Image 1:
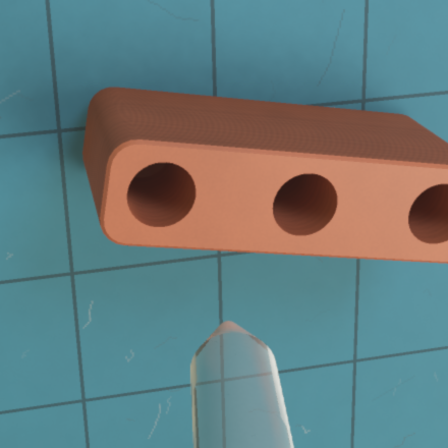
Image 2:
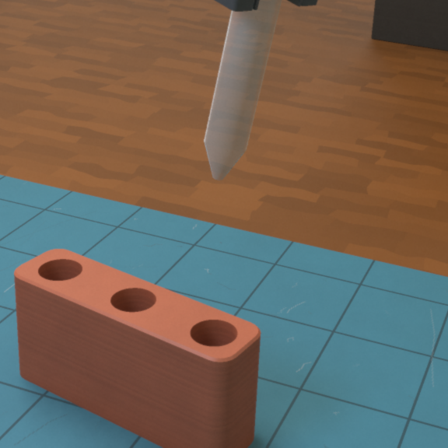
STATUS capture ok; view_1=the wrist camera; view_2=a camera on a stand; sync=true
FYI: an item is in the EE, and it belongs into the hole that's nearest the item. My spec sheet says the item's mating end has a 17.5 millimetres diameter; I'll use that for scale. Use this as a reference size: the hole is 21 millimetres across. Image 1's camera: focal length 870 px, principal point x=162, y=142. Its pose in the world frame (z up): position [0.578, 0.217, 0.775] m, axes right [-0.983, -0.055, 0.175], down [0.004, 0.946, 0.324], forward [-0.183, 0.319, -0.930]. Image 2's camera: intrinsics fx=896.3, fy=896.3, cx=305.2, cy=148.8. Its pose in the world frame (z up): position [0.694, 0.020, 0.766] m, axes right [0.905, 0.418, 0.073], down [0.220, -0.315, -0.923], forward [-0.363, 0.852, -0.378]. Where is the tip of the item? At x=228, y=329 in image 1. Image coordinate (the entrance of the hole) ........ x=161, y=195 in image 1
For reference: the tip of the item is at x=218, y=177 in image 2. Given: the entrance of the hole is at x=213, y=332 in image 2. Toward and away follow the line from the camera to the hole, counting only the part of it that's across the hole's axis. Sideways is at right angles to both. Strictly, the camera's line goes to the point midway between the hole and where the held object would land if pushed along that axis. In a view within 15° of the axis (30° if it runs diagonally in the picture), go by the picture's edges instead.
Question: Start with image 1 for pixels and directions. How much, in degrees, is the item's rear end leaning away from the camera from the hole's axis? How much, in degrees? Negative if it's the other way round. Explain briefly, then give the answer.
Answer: Tip at x=228, y=329
30 mm back along its center line: x=238, y=413
If it were straight, that would be at x=267, y=413
The difference has a component of 10.5 px closer to the camera
At about 4.34 px/mm, that's 10.5 / 4.34 = 2.4 mm
Its rear end leans asin(2.4 / 30) = 5° that way, so its tip points farther from the camera
Answer: -5
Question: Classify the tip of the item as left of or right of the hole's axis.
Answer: Right
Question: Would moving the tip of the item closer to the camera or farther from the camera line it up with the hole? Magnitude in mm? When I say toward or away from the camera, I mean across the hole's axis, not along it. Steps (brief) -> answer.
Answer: Image 1: tip at x=228, y=329, hole at x=161, y=195
Image 2: tip at x=218, y=177, hole at x=213, y=332
Let g be the gap along the axis, d the offset away from image 1's camera, and s the offset to the right in image 1
s ≈ 1.0 mm
In image 1 it looks 32.8 mm out along the axis: 0.42 g + 0.91 d = 32.8
In image 2 it looks 62.7 mm out along the axis: 0.83 g + 0.56 d + 0.03 s = 62.7
Solving: g = 74.3 mm, d = 1.7 mm
Answer: Closer, 1.7 mm
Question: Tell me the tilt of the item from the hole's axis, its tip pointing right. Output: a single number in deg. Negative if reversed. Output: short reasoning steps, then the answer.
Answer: Tip at x=228, y=329
30 mm back along its center line: x=238, y=413
If it were straight, that would be at x=267, y=413
The difference has a component of 26.0 px left
At about 5.36 px/mm, that's 26.0 / 5.36 = 4.9 mm
Its rear end leans asin(4.9 / 30) = 9° that way, so its tip points right
Answer: +9
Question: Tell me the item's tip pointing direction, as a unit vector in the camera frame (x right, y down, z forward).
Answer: [0.01, -0.32, 0.95]
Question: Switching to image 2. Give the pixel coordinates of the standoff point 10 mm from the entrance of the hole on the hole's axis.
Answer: x=214, y=313
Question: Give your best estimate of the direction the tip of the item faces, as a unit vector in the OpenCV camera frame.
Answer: [-0.23, 0.87, 0.44]
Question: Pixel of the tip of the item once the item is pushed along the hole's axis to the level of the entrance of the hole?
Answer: x=212, y=329
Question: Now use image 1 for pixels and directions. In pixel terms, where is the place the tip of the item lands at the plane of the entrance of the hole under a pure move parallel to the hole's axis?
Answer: x=167, y=199
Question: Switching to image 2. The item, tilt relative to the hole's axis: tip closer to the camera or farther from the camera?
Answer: Farther
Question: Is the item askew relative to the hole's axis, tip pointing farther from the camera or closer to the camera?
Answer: Farther
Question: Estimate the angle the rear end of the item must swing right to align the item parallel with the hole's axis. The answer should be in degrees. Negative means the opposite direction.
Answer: -9
